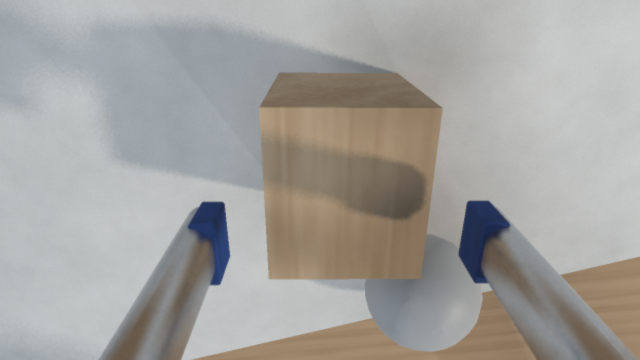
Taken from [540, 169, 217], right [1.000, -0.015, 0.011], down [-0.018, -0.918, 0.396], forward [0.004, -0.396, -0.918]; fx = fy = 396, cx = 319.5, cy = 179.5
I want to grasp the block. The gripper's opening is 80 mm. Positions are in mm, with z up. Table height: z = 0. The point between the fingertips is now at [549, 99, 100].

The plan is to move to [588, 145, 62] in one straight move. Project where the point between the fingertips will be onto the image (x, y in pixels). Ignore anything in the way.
[441, 75]

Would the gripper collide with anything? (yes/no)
yes
